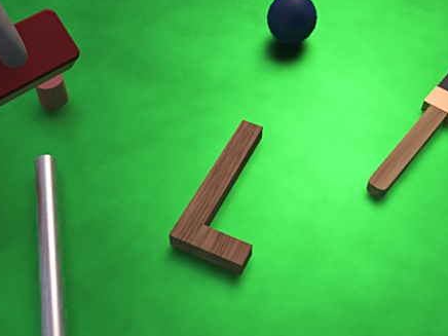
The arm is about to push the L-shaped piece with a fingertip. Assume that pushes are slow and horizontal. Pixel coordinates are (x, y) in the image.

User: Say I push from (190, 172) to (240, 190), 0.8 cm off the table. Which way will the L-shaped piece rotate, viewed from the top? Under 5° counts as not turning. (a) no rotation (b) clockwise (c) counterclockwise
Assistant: b

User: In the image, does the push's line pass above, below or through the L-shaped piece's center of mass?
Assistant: Above it

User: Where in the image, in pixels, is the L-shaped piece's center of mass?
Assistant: (219, 197)
